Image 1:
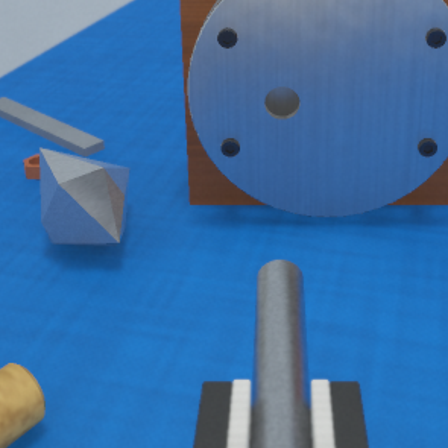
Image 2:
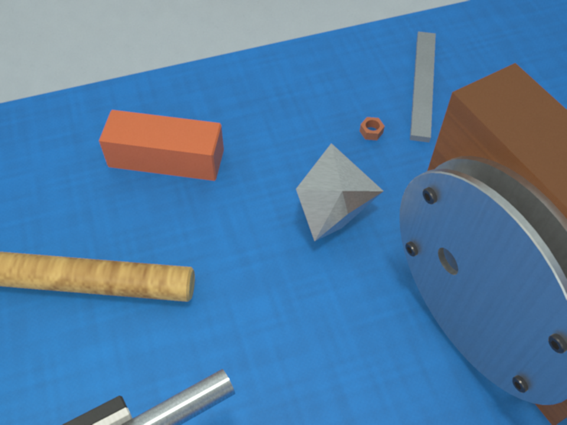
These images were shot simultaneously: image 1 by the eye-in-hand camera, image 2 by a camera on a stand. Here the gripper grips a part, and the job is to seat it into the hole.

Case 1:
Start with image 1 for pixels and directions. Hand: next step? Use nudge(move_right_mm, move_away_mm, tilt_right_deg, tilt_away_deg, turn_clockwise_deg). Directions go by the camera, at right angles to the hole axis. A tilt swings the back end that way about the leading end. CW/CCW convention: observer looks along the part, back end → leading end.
nudge(0.5, -0.3, 0, 0, 0)
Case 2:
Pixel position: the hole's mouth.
[282, 103]
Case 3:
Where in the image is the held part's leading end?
[280, 279]
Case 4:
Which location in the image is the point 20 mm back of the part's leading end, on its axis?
[280, 359]
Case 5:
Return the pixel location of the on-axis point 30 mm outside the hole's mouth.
[282, 148]
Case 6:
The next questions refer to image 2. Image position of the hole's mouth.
[447, 261]
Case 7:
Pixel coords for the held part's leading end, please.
[228, 381]
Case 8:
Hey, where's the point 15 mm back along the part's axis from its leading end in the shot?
[183, 406]
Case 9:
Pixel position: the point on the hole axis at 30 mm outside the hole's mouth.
[375, 301]
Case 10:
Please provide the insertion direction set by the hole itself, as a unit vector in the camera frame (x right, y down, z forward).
[0.86, -0.42, 0.28]
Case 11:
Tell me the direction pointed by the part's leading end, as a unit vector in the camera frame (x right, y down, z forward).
[0.86, -0.42, 0.29]
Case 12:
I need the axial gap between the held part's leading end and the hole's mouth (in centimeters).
8.36
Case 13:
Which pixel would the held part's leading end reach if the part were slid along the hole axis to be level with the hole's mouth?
[446, 260]
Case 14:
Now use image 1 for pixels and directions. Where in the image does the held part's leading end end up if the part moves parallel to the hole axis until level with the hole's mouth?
[280, 104]
